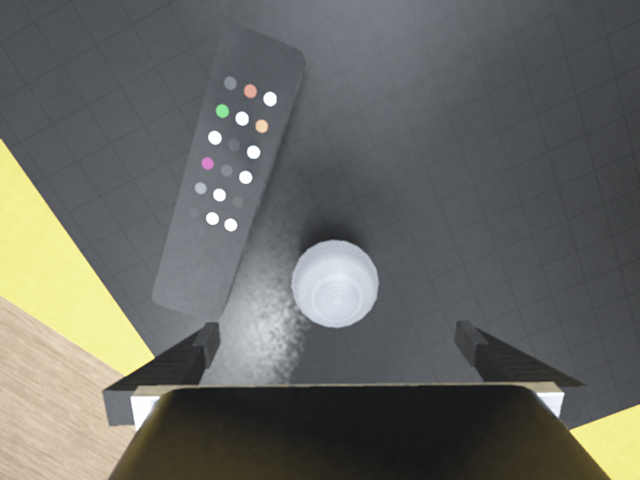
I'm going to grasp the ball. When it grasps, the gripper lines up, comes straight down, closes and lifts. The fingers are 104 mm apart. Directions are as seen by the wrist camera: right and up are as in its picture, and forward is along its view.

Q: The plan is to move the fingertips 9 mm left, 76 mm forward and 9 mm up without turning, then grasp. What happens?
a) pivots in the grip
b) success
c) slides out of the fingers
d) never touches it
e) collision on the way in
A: b

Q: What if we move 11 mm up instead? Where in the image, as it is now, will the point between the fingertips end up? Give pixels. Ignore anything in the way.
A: (338, 308)

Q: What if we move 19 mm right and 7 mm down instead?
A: (381, 348)

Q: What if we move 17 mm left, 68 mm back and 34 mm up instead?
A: (284, 267)

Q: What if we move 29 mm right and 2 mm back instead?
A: (405, 333)
